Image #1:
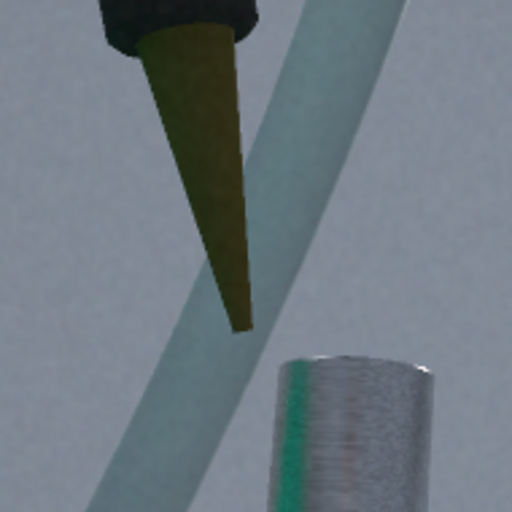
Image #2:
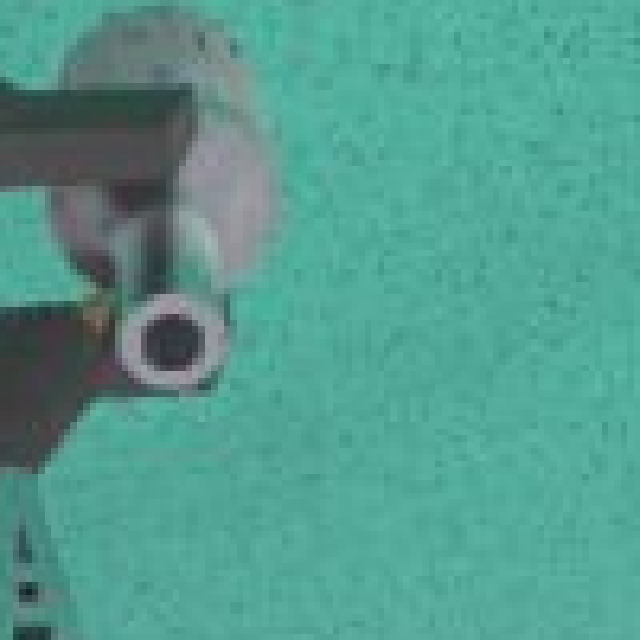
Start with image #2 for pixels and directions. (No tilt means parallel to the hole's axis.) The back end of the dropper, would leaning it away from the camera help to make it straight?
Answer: Yes

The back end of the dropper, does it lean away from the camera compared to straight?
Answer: No

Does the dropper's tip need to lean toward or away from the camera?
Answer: It needs to lean toward the camera.

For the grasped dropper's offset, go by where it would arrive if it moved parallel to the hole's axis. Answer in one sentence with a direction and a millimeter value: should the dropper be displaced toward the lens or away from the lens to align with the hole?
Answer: It should be displaced 10.6 mm away from the lens.

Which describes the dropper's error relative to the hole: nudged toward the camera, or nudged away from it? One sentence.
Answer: It's nudged toward the camera.

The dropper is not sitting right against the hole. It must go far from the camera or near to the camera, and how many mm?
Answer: Far from the camera, by 10.6 mm.

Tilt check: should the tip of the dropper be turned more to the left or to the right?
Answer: left

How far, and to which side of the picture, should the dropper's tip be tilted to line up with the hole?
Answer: 13° to the left

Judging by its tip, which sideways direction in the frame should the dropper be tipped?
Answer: Left

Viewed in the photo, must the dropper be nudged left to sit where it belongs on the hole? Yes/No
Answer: No
